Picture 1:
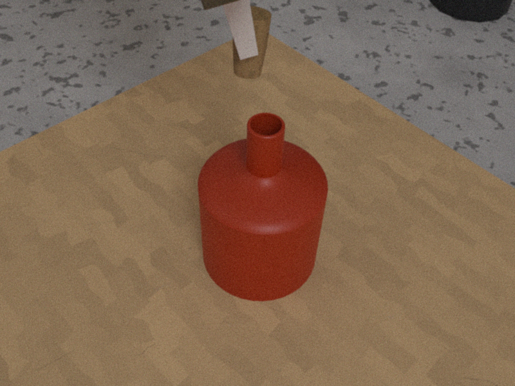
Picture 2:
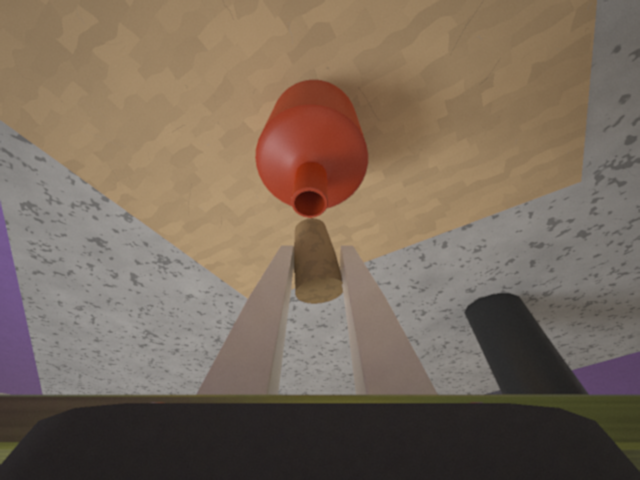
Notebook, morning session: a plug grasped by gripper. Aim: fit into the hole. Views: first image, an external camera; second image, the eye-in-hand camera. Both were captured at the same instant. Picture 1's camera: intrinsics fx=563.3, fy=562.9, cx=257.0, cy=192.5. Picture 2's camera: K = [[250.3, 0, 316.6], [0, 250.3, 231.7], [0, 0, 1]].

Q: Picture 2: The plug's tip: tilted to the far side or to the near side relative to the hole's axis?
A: Near side

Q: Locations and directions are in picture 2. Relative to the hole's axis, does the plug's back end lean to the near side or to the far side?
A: Far side

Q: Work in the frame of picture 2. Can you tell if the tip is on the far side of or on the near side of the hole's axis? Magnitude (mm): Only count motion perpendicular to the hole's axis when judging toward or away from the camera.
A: 9.1 mm to the near side

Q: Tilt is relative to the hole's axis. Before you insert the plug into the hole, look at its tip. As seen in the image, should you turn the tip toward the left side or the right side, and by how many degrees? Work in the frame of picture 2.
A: The right side, 9 degrees

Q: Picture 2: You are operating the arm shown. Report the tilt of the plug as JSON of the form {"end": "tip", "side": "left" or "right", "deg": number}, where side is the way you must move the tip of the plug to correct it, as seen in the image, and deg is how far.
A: {"end": "tip", "side": "right", "deg": 9}
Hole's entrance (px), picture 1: (266, 124)
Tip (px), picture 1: (247, 72)
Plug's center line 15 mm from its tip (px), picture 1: (250, 39)
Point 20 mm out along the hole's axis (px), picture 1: (268, 90)
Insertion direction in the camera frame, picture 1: [-0.03, 0.66, 0.75]
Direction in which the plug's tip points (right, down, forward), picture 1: [-0.09, 0.77, 0.63]
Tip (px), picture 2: (310, 229)
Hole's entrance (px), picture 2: (309, 203)
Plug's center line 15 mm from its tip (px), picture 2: (315, 262)
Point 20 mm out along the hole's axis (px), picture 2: (307, 231)
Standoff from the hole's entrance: 29.1 mm
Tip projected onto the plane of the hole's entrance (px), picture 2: (312, 187)
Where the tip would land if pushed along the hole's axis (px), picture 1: (246, 124)

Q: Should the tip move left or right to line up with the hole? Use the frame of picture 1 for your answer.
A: Right

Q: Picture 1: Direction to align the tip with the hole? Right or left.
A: Right

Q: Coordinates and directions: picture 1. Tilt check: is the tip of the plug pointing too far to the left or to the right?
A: left

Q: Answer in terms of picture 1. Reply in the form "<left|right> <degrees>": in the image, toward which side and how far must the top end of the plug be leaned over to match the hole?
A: left 3
